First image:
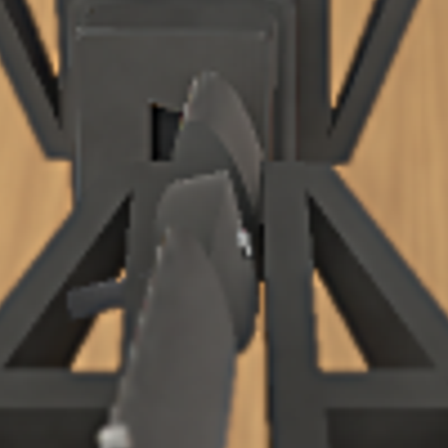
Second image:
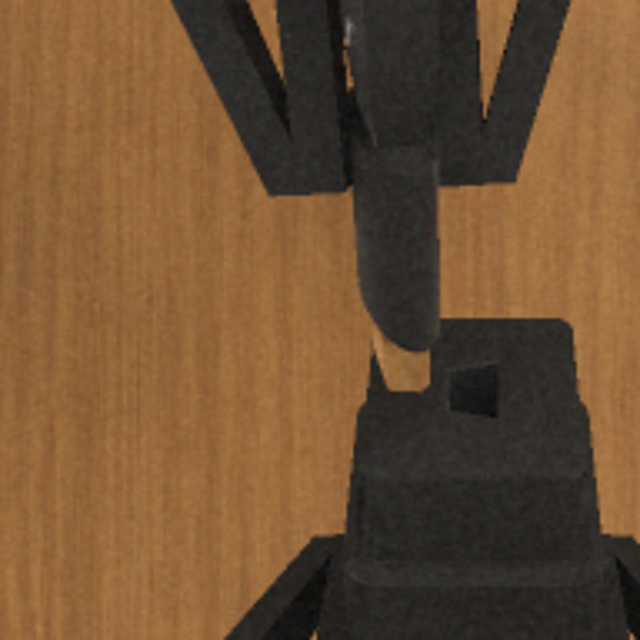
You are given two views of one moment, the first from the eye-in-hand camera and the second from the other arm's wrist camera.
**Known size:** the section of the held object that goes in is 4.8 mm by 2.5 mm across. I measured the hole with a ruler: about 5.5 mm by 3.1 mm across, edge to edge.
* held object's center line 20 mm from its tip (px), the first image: [213, 239]
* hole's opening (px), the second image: [473, 388]

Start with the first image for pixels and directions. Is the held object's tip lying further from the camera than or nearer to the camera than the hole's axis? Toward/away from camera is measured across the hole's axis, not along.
nearer

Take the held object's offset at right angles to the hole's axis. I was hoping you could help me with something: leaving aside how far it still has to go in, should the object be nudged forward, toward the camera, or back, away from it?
back
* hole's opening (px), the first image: [172, 144]
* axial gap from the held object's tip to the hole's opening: 2.3 mm
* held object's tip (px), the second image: [401, 377]
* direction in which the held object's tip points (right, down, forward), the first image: [0.07, -0.19, 0.98]
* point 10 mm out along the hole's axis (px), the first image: [157, 194]
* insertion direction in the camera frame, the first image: [0.07, -0.19, 0.98]
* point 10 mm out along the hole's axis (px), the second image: [473, 252]

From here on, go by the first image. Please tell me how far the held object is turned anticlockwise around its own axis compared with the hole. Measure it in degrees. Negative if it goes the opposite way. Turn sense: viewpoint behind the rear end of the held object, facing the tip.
15

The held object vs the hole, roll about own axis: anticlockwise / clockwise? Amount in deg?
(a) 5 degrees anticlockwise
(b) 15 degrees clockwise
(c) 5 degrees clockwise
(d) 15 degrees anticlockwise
d
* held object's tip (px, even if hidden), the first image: [234, 130]
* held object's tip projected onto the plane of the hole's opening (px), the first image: [236, 120]
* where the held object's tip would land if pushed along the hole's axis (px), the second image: [402, 406]

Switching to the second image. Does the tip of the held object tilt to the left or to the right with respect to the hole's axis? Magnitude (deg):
0 degrees
